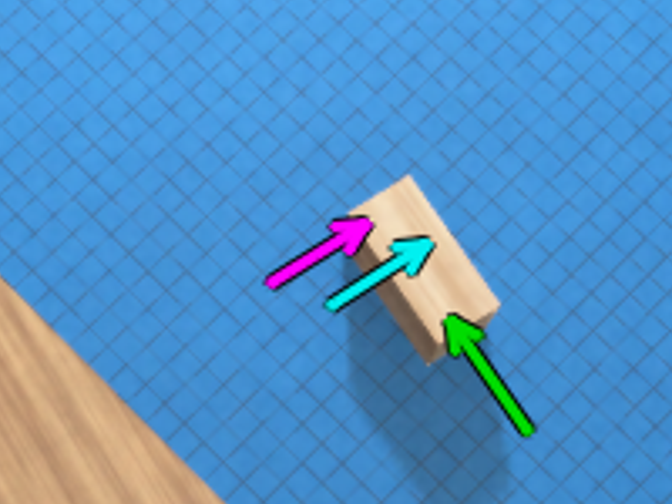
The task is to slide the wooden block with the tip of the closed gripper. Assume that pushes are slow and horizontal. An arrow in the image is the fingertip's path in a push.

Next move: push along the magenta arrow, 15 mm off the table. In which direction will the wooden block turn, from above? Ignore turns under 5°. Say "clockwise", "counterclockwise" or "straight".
clockwise
